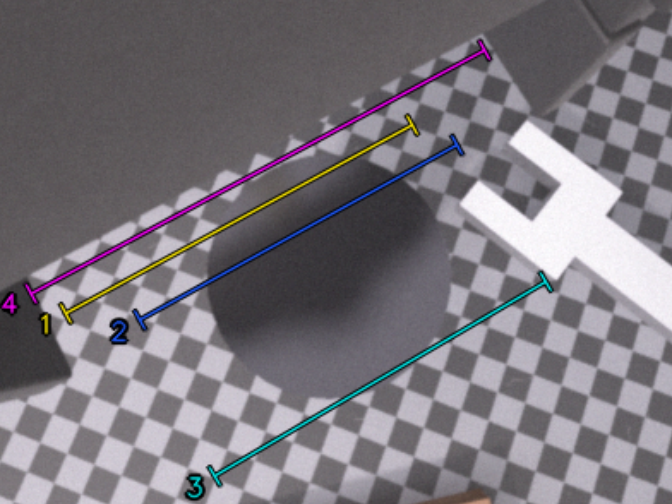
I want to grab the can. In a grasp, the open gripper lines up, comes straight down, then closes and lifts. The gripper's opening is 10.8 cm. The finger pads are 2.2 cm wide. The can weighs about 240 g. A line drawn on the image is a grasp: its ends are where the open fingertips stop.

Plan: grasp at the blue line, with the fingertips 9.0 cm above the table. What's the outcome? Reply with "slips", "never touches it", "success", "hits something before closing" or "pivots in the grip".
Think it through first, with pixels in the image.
Open fingertips: (139, 319) and (456, 144)
Way in: clear.
The fingers overlap it by 4.4 cm from their tips.
Width at the pads: 5.0 cm
Once gripped, the pads press on it about 15° from head-on.
Weight: about 240 g
Center of mass: (333, 289), 1.9 cm horizontally from the middle of where it's gripped
The pads can hold that.
Answer: success
